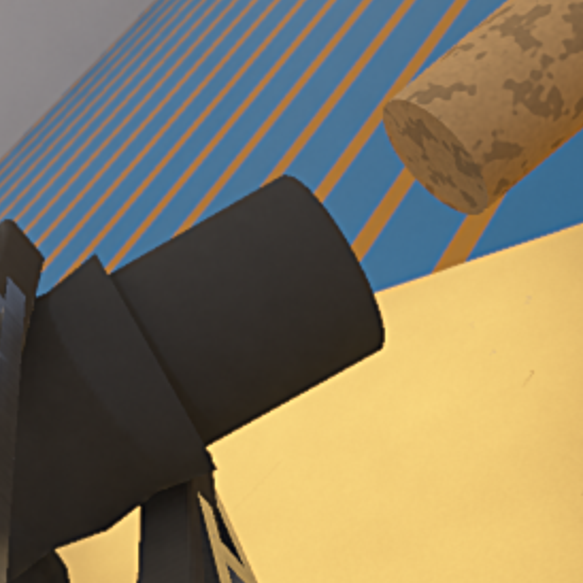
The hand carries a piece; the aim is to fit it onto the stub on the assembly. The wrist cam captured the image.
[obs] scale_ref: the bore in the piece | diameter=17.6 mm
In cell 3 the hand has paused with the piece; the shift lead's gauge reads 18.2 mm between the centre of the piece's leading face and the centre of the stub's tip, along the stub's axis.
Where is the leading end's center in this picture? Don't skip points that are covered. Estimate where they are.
[331, 262]

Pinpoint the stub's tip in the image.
[433, 158]

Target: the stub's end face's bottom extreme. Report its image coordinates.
[481, 213]

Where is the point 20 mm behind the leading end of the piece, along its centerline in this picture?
[177, 349]

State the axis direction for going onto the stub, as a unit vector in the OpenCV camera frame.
[0.76, -0.65, -0.04]

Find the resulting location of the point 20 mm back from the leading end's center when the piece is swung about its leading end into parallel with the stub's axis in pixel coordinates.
[196, 376]

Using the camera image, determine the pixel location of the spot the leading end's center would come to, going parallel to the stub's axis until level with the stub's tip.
[456, 157]

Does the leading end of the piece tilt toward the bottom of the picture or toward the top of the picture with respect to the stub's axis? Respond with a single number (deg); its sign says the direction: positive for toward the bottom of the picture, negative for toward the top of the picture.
11

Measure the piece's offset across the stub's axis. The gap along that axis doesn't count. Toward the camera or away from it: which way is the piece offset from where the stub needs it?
Toward

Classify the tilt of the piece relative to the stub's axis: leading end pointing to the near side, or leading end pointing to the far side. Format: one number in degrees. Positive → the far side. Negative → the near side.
0
